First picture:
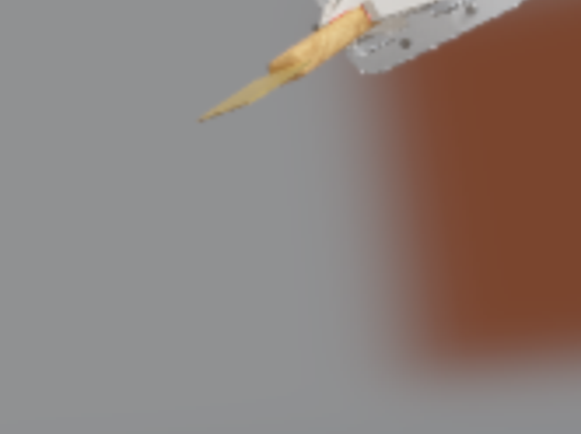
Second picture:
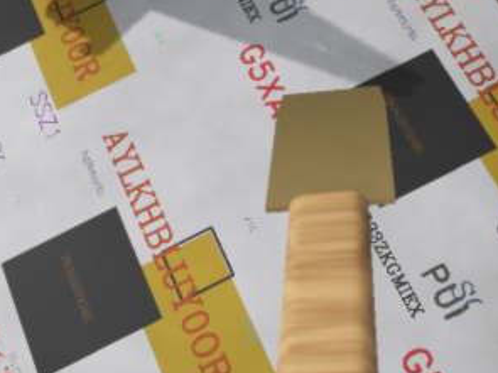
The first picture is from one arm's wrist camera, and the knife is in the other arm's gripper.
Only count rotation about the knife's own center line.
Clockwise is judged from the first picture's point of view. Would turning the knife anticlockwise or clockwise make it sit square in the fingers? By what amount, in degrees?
6° anticlockwise
